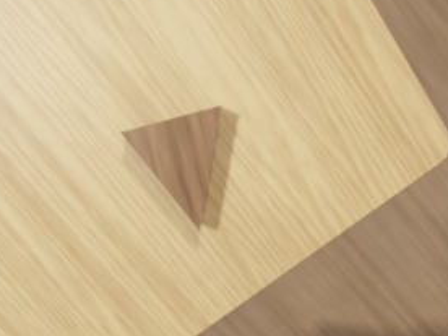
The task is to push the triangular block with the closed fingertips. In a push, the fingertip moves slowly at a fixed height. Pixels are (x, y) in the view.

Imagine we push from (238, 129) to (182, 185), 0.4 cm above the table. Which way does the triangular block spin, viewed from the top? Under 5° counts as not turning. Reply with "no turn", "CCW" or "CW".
CW
